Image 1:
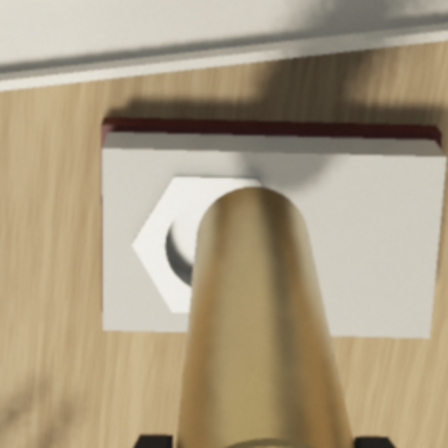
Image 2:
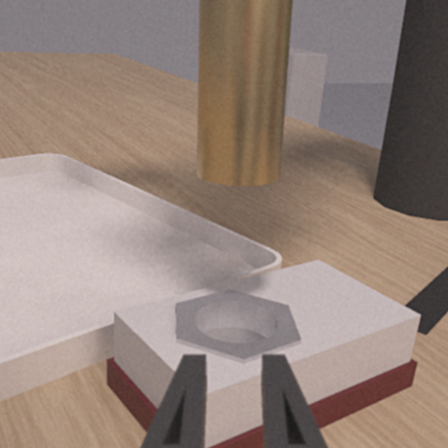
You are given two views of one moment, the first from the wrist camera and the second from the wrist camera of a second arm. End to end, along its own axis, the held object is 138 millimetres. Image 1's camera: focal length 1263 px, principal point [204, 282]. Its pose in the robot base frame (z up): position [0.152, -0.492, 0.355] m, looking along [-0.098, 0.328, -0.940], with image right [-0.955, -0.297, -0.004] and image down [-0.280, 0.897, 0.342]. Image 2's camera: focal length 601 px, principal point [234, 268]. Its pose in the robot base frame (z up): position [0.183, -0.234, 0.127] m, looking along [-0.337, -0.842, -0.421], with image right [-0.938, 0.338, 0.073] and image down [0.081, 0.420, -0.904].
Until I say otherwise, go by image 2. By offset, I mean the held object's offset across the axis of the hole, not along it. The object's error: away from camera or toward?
Away from the camera.

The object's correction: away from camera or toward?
Toward the camera.

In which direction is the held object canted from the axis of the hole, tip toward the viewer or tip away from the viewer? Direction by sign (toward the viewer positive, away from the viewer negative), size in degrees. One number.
1

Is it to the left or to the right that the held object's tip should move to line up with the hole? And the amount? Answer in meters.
Right, 0.0031 m

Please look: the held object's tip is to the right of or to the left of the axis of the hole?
Left

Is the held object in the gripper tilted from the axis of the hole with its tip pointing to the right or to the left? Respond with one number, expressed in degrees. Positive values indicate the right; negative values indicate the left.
2

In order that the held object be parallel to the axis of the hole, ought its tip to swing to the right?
No
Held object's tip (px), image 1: [252, 241]
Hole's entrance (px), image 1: [214, 246]
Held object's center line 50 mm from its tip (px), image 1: [256, 311]
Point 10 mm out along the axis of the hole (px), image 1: [214, 258]
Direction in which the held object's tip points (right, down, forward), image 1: [0.02, -0.31, 0.95]
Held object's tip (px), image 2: [238, 174]
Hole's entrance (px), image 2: [236, 320]
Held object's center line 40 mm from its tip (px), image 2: [244, 39]
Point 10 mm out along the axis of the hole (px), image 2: [238, 293]
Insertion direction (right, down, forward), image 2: [-0.07, 0.90, 0.42]
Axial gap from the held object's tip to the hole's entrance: 0.0430 m
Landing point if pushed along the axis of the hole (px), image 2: [229, 294]
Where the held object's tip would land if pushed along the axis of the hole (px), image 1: [247, 191]
